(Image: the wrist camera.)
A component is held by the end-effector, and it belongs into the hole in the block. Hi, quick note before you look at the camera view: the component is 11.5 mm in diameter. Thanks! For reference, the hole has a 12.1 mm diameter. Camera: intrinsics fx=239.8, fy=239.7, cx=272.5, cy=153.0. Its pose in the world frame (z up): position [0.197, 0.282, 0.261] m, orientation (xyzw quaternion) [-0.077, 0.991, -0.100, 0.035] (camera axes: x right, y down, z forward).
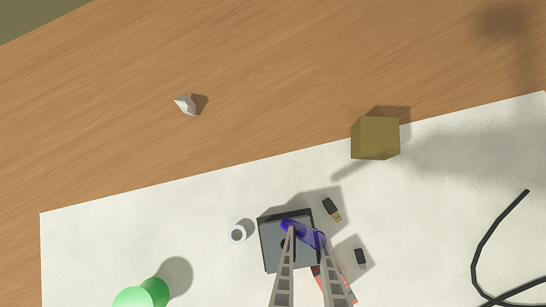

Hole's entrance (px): [286, 244]
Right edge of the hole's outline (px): [292, 244]
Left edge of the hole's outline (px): [280, 244]
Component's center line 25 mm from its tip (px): [293, 227]

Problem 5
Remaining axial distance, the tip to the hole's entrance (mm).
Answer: Hard to tell when looking along the axis: about 10 to 36 mm. A look from the side would help.
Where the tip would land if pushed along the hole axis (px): [285, 222]

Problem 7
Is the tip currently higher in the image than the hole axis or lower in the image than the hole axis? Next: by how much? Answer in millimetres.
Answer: 22 mm higher

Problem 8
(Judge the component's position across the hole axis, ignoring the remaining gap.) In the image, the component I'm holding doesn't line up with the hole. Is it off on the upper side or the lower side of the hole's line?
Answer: upper

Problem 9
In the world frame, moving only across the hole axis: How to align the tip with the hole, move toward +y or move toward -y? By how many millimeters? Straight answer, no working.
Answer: 21 mm +y

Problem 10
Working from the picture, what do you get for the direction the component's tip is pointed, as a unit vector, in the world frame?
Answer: [0.26, -0.01, -0.96]

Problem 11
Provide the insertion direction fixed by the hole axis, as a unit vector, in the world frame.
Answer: [0.00, 0.00, -1.00]

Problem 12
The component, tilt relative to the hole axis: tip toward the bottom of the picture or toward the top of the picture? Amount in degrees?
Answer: 3° up

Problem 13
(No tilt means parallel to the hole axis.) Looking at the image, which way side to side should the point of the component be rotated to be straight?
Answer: Right

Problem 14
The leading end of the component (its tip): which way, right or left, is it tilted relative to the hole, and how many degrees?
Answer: Left, 15°
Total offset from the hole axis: 22 mm
